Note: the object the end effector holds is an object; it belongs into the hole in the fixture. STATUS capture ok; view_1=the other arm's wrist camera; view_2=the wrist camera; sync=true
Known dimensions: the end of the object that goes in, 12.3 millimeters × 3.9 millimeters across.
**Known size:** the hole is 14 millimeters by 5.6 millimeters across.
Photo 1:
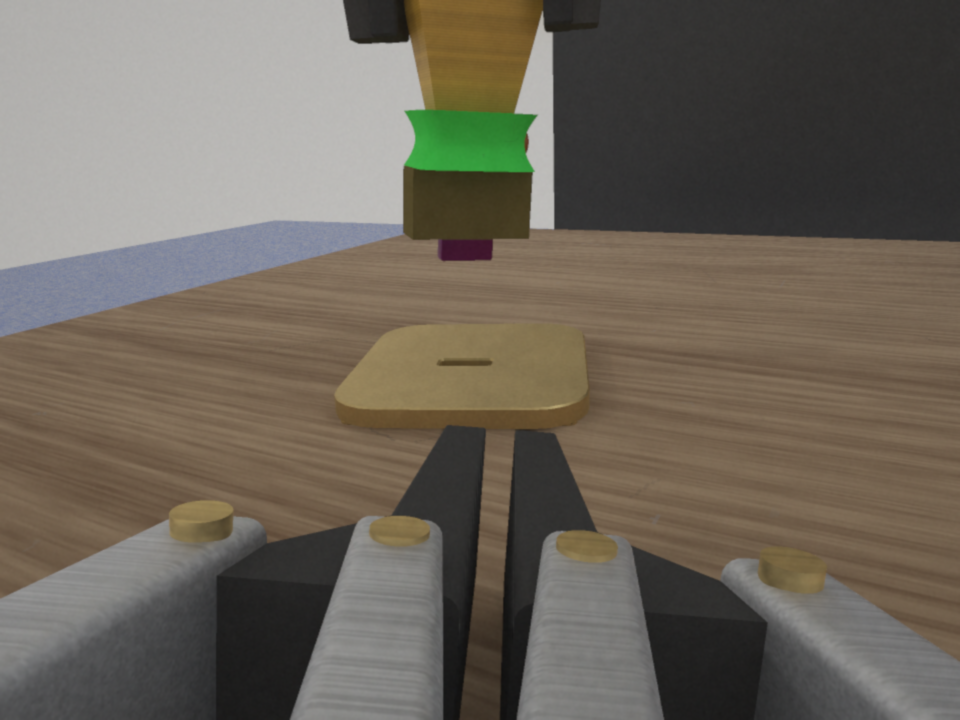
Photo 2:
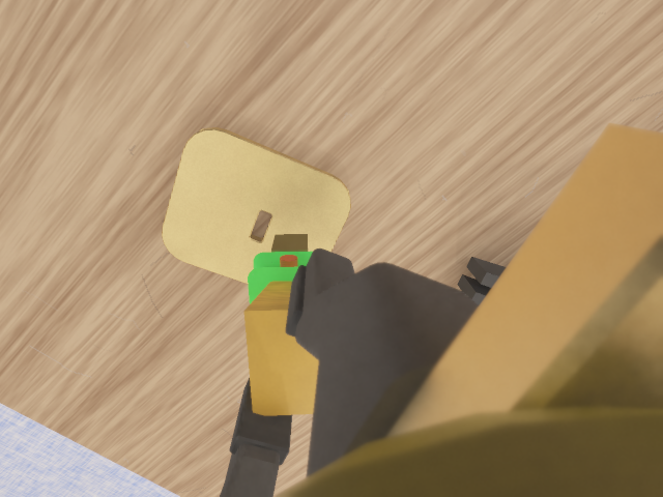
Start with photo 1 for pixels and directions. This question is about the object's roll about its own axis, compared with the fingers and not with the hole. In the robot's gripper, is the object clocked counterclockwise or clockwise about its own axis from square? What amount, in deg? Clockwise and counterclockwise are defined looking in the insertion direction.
23 degrees counterclockwise
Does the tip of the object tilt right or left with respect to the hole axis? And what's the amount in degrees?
4 degrees left
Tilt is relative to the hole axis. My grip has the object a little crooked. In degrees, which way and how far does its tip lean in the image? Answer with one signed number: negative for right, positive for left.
4°
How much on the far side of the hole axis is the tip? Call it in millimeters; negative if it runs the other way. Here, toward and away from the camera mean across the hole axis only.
-15.5
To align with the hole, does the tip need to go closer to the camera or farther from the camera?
farther
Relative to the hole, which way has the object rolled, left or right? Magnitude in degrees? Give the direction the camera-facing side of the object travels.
23 degrees right
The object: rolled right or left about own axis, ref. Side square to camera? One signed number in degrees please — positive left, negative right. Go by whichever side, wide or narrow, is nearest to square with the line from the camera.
-16
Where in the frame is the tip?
(464, 259)
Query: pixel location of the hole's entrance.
(465, 361)
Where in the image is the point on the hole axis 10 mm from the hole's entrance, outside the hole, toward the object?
(463, 325)
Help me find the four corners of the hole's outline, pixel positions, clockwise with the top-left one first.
(441, 358), (492, 358), (490, 365), (437, 365)
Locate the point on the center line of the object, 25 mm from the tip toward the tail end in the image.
(468, 147)
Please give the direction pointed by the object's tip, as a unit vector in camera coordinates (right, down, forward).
[-0.04, 0.95, 0.30]
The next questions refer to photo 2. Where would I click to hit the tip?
(293, 264)
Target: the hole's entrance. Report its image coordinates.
(260, 226)
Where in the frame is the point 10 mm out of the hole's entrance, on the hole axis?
(257, 236)
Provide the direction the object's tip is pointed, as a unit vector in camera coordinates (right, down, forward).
[-0.05, -0.36, 0.93]
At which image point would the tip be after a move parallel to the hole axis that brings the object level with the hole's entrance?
(296, 233)
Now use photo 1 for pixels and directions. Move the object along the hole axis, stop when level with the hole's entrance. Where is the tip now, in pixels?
(470, 381)
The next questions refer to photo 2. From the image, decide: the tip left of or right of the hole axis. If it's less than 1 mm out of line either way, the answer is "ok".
right
